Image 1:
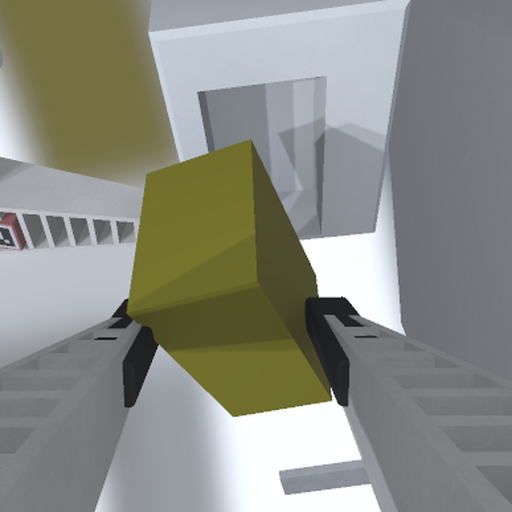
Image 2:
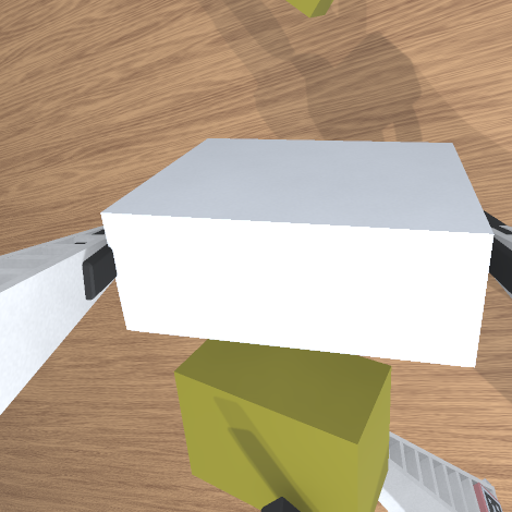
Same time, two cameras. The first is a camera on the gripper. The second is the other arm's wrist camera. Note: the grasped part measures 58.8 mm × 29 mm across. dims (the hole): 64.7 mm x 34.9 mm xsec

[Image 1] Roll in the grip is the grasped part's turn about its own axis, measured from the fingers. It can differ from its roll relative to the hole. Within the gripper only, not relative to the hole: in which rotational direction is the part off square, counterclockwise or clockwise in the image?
Counterclockwise

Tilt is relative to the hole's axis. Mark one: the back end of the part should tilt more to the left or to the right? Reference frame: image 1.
right

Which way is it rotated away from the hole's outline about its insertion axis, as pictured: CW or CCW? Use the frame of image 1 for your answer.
CCW

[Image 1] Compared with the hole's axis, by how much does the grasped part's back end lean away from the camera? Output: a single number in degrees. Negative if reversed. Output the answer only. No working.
-1

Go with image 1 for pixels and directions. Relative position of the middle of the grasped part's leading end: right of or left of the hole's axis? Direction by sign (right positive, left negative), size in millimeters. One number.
-10.0

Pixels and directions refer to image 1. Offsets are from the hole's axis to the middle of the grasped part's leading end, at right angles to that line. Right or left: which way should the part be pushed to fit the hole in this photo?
It should be pushed to the right.

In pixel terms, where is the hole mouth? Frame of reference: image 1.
[268, 173]

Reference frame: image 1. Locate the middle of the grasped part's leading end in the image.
[240, 229]

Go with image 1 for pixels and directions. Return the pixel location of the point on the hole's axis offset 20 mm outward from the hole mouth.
[273, 219]

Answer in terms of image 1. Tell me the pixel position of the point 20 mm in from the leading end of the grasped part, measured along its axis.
[241, 285]

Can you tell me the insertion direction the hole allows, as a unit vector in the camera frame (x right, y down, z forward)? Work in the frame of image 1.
[-0.03, -0.78, 0.62]

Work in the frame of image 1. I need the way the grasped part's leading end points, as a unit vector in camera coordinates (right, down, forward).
[0.00, -0.78, 0.63]

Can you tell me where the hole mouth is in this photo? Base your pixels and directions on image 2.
[285, 286]

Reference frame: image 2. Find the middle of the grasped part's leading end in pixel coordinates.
[282, 368]

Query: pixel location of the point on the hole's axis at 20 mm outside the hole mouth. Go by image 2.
[288, 339]

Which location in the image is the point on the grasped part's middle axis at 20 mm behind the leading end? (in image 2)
[285, 419]

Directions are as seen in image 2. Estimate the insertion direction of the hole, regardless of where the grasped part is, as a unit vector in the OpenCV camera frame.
[-0.03, -0.93, -0.37]

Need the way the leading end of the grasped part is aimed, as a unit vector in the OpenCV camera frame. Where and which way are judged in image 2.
[-0.04, -0.94, -0.33]

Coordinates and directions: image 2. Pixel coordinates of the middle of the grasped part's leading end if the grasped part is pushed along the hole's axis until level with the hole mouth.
[277, 306]

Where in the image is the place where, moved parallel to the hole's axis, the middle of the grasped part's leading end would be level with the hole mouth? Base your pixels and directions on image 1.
[236, 176]
